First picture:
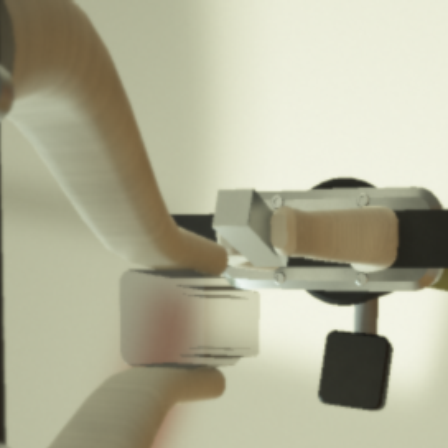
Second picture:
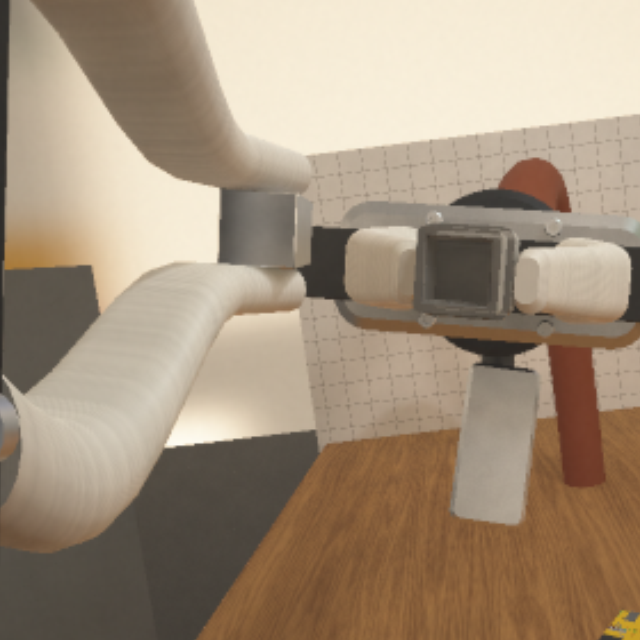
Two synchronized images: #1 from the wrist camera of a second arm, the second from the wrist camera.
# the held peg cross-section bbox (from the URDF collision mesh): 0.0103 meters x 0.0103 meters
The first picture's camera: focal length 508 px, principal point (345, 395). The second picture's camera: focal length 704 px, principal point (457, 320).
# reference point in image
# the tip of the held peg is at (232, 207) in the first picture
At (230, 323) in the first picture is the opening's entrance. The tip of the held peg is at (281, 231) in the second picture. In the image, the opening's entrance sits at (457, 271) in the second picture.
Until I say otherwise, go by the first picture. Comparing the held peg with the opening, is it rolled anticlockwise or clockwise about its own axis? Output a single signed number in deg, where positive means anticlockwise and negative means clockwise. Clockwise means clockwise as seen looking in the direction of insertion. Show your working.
Across its tip, its midline runs from (229, 226) to (235, 188)
Matched to the opening, that would run from (229, 226) to (235, 188)
So it's rolled about 0°
Answer: 0
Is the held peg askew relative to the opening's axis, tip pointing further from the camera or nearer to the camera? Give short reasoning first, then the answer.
Tip at (232, 207)
20 mm back along its center line: (265, 242)
If it were straight, that would be at (265, 224)
The difference has a component of 5.6 px nearer to the camera
At about 3.16 px/mm, that's 5.6 / 3.16 = 1.8 mm
Its back end leans asin(1.8 / 20) = 5° that way, so its tip points further from the camera
Answer: further
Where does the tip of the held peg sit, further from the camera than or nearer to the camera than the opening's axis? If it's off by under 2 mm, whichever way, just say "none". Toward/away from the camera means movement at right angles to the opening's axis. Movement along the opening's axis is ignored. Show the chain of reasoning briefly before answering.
Tip at (232, 207), opening at (230, 323)
Gap along the axis ≈ 9.9 mm
Pushed straight in, it lands at (212, 196)
Its miss has a component of 46.4 px further from the camera
Scale that way ≈ 3.82 px/mm
Offset = 46.4 / 3.82 = 12.1 mm
Answer: further
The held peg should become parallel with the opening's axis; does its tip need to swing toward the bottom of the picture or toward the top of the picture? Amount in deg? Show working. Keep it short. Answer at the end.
Tip at (232, 207)
20 mm back along its center line: (265, 242)
If it were straight, that would be at (265, 224)
The difference has a component of 17.8 px toward the bottom of the picture
At about 3.53 px/mm, that's 17.8 / 3.53 = 5.0 mm
Its back end leans asin(5.0 / 20) = 14° that way, so its tip points toward the top of the picture
Answer: 14° down
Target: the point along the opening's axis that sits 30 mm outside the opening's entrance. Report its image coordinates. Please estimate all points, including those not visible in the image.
(278, 326)
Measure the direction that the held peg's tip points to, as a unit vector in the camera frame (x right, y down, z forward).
[-0.26, -0.16, -0.95]
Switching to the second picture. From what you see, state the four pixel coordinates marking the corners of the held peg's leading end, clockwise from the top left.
(251, 199), (312, 203), (310, 263), (249, 259)
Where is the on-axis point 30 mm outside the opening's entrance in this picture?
(425, 271)
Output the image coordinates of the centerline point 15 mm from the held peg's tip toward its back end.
(268, 230)
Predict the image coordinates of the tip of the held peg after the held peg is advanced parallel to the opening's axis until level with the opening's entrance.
(302, 234)
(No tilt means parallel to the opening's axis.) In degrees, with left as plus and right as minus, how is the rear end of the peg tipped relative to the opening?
-15°
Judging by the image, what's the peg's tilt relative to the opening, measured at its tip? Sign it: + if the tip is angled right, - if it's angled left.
-15°
